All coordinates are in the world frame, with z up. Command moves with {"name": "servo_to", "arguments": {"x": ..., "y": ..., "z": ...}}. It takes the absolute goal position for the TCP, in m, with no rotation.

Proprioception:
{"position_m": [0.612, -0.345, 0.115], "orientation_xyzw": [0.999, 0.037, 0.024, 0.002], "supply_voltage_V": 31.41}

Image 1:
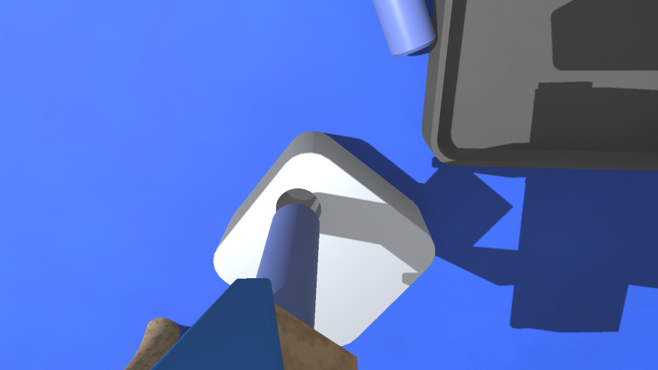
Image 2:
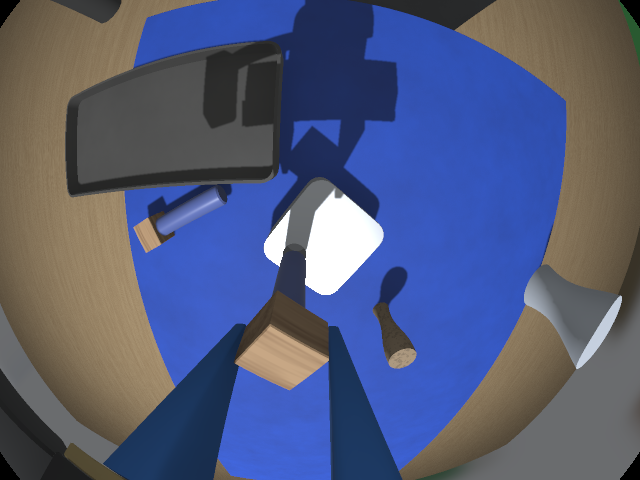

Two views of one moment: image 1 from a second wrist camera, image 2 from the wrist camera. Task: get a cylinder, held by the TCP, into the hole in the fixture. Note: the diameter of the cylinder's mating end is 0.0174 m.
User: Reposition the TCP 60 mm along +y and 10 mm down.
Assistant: {"name": "servo_to", "arguments": {"x": 0.612, "y": -0.285, "z": 0.105}}
